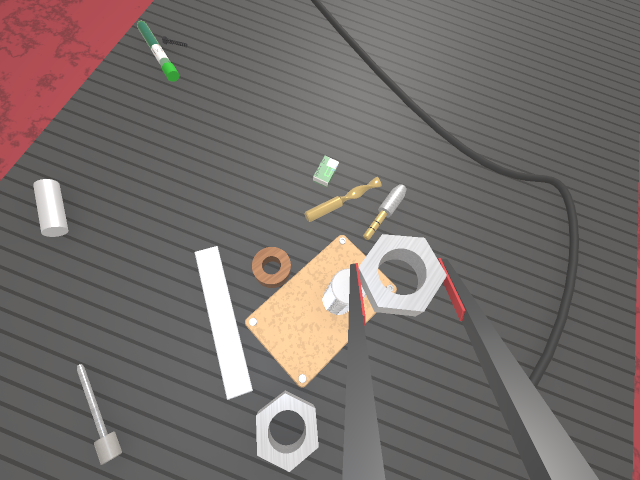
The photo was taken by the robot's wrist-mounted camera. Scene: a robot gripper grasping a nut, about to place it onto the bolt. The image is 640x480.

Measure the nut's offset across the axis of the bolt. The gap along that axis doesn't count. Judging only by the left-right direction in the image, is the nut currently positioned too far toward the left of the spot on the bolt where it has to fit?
No
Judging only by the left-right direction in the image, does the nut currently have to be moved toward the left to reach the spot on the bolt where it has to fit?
Yes
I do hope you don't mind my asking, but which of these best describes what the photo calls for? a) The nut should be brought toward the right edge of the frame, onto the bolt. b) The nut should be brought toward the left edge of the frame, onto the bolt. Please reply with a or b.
b
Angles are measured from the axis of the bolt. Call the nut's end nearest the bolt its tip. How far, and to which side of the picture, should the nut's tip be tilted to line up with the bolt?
9° to the left
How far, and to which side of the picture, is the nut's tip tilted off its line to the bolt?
9° to the right
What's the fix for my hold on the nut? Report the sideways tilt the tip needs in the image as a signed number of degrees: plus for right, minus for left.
-9°
